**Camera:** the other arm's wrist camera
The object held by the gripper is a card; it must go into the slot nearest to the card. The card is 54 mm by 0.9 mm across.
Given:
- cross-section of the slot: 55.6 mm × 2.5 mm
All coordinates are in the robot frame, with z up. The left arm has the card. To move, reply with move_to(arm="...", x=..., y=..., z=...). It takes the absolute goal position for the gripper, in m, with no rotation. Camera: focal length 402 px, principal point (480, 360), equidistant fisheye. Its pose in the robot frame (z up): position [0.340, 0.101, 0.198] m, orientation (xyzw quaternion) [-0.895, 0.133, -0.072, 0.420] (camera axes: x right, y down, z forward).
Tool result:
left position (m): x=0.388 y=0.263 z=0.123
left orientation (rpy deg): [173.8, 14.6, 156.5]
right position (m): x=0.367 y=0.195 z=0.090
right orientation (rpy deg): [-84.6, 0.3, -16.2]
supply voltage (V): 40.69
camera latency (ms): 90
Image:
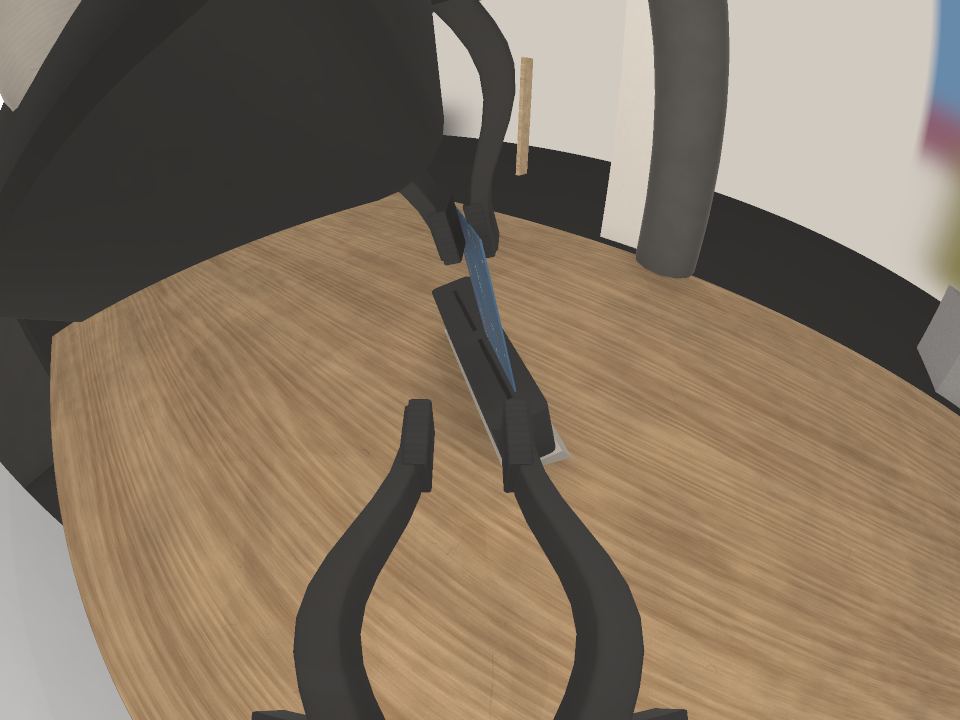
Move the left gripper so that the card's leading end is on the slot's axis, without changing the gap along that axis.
move_to(arm="left", x=0.385, y=0.271, z=0.122)
